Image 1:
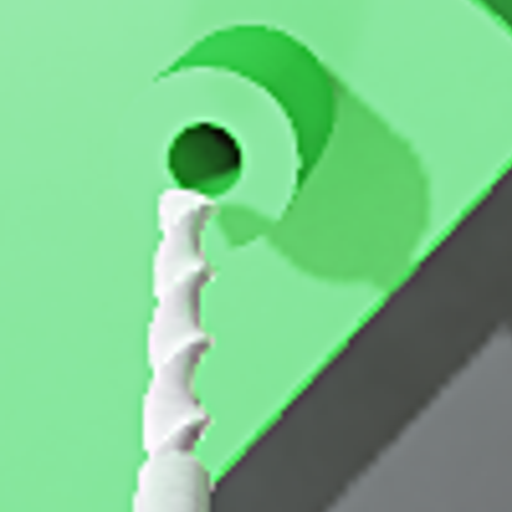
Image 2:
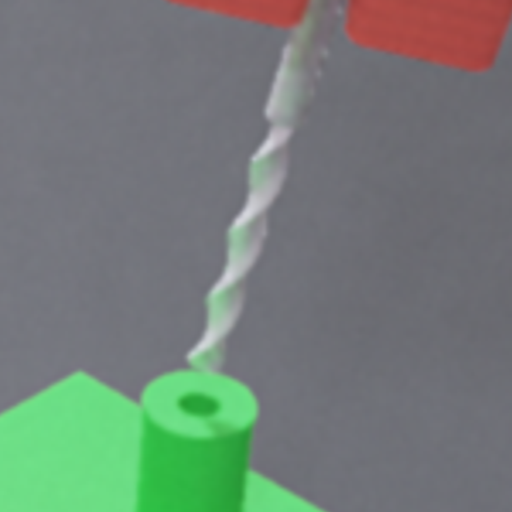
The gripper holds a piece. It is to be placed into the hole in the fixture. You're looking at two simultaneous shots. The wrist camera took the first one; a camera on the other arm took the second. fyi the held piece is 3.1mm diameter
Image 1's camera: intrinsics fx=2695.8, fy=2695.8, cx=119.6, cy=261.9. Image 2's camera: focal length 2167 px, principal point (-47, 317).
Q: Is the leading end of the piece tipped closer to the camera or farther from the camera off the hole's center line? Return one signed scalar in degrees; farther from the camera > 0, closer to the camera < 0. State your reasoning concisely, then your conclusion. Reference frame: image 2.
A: If it were straight, the piece would be seen about 56° from end-on
It's seen about 45° from end-on
Its rear end leans 56 - 45 = 11° closer to the camera, so its leading end points farther from the camera
So: 11
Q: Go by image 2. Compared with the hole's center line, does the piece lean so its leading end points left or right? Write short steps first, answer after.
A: Leading end at (204, 365)
30 mm back along its center line: (287, 110)
If it were straight, that would be at (233, 62)
The difference has a component of 57.7 px right
At about 12.53 px/mm, that's 57.7 / 12.53 = 4.6 mm
Its rear end leans asin(4.6 / 30) = 9° that way, so its leading end points left
So: left
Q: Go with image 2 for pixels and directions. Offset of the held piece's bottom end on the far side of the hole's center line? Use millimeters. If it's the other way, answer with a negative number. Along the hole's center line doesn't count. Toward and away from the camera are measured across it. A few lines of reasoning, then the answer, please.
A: Image 2: leading end at (204, 365), hole at (199, 404)
Image 1: leading end at (189, 203), hole at (205, 160)
Let g be the gap along the axis, d the offset away from image 2's camera, and s the offset to the right in image 2
s ≈ 0.1 mm
In image 2 it looks 3.5 mm out along the axis: 0.82 g + 0.57 d = 3.5
In image 1 it looks 2.2 mm out along the axis: 0.25 g - 0.77 d - 0.59 s = 2.2
Solving: g = 5.1 mm, d = -1.3 mm
So: -1.3
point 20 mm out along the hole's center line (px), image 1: (135, 239)
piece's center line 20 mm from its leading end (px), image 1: (180, 380)
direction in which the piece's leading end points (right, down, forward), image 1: [0.05, -0.42, 0.91]
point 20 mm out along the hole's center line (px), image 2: (217, 214)
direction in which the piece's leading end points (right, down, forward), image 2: [-0.14, 0.69, 0.71]
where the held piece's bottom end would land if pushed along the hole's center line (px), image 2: (199, 412)
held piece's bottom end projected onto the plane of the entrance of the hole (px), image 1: (205, 184)
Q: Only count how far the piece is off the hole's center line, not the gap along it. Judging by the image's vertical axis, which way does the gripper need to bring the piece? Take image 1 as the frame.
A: Up
